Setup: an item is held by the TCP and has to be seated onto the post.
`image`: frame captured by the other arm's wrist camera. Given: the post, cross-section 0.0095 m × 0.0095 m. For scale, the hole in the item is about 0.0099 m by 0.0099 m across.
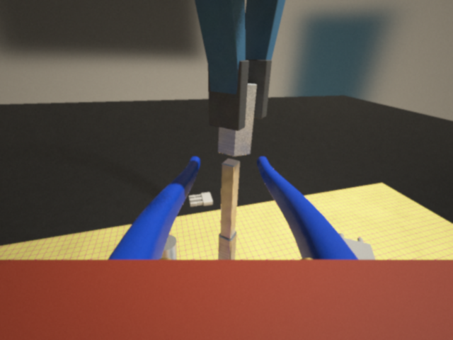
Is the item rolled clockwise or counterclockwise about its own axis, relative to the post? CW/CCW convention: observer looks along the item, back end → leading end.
clockwise

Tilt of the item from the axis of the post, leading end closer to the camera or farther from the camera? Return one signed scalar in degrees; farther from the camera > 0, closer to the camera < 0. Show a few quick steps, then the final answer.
If it were straight, the item would be seen about 66° from end-on
It's seen about 71° from end-on
Its back end leans 71 - 66 = 5° farther from the camera, so its leading end points closer to the camera
=> -5
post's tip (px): (230, 161)
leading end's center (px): (234, 150)
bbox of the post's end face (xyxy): [222, 158, 238, 165]
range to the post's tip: 14.7 cm
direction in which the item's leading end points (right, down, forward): [-0.05, 0.92, 0.39]
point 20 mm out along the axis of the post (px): (232, 133)
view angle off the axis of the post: 63 deg
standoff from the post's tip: 9.1 mm
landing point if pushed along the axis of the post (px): (233, 162)
